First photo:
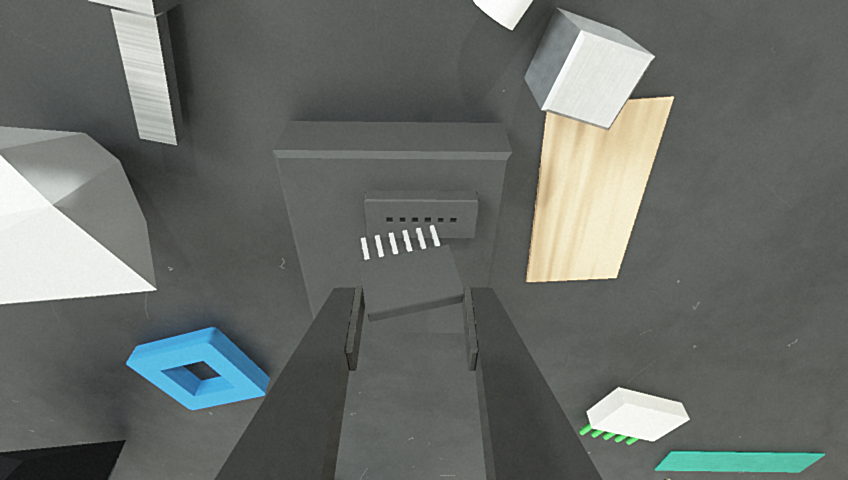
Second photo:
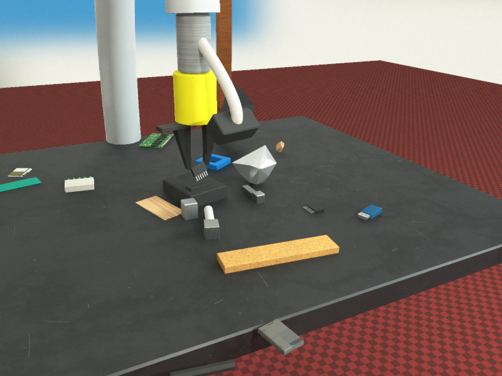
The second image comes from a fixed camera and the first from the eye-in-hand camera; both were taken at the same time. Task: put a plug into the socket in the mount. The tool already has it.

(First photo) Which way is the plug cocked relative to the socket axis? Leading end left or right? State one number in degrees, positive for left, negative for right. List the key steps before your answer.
Leading end at (397, 232)
20 mm back along its center line: (416, 304)
If it were straight, that would be at (393, 291)
The difference has a component of 22.7 px right
At about 4.55 px/mm, that's 22.7 / 4.55 = 5.0 mm
Its tail end leans asin(5.0 / 20) = 14° that way, so its leading end points left
Answer: 14

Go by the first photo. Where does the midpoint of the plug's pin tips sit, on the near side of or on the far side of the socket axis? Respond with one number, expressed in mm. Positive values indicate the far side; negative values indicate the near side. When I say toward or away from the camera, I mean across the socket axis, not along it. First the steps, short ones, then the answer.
The first photo: leading end at (397, 232), socket at (421, 220)
The second photo: leading end at (202, 177), socket at (197, 184)
Let g be the gap along the axis, d the offset away from the first photo's camera, and s the offset to the right in the first photo
s ≈ -6.1 mm
In the first photo it looks 3.1 mm out along the axis: 0.61 g + 0.79 d + 0.03 s = 3.1
In the second photo it looks 9.4 mm out along the axis: 0.92 g + 0.34 d - 0.2 s = 9.4
Solving: g = 10.3 mm, d = -3.8 mm
Answer: -3.8

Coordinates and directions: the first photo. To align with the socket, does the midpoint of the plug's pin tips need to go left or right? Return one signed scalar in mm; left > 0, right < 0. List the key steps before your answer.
Leading end at (397, 232), socket at (421, 220)
Gap along the axis ≈ 10.2 mm
Pushed straight in, it lands at (399, 208)
Its miss has a component of 22.5 px left
Scale that way ≈ 3.67 px/mm
Offset = 22.5 / 3.67 = 6.1 mm
Answer: -6.1

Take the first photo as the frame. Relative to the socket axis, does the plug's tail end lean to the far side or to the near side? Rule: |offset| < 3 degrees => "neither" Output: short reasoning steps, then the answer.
If it were straight, the plug would be seen about 39° from end-on
It's seen about 56° from end-on
Its tail end leans 56 - 39 = 17° to the far side, so its leading end points to the near side
Answer: far side
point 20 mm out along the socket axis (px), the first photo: (421, 271)
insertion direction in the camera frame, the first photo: [0.00, -0.64, 0.77]
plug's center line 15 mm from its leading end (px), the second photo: (198, 168)
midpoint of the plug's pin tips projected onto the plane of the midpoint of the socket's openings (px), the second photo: (202, 184)
